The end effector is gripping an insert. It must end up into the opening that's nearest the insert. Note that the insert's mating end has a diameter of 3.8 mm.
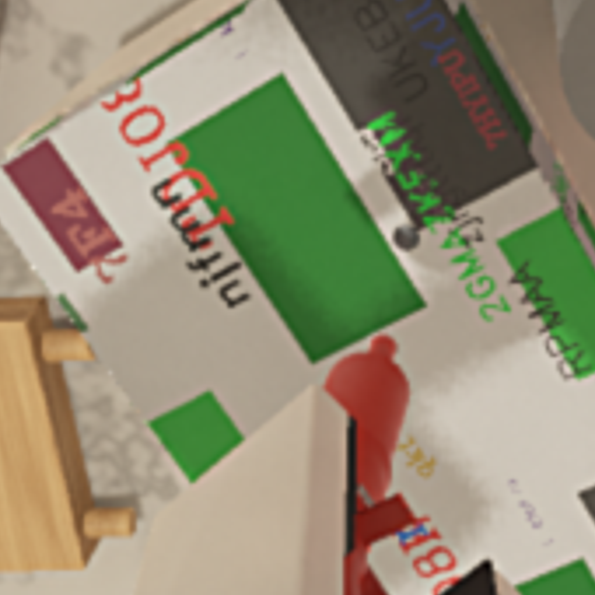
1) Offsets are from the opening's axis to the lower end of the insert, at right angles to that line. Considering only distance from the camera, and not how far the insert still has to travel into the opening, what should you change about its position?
Move it closer to the camera

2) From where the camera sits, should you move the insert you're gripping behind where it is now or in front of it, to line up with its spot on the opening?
In front

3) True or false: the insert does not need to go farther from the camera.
True

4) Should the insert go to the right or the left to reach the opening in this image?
The left

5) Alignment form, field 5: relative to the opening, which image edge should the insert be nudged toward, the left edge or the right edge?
Left edge

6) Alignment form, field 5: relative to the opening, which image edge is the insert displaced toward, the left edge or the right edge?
Right edge

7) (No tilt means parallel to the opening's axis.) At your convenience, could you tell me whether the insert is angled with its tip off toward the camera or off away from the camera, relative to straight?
Away
